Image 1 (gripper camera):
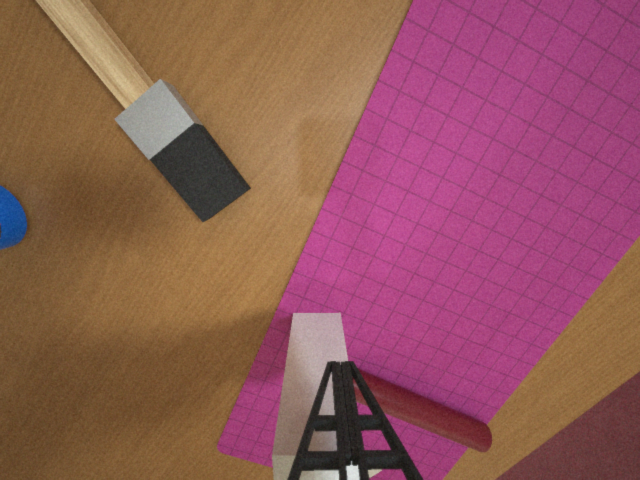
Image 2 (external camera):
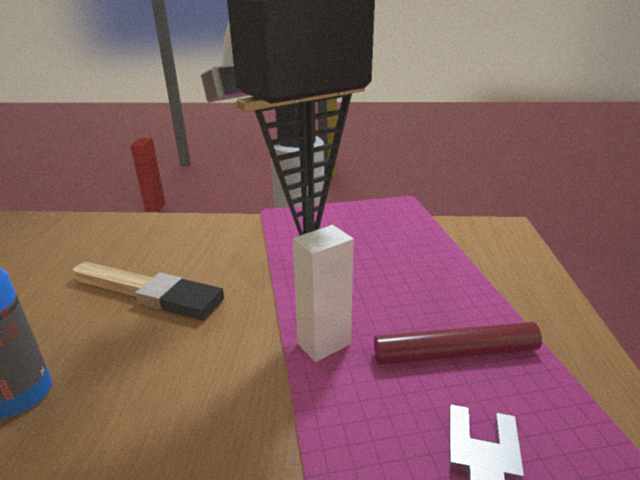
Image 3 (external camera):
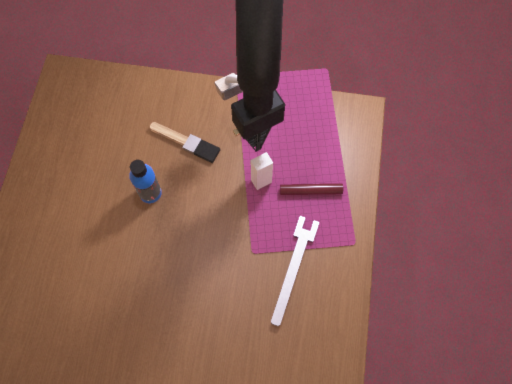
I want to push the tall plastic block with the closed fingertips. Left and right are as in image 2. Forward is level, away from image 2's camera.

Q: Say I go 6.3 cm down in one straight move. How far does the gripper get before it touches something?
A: All the way
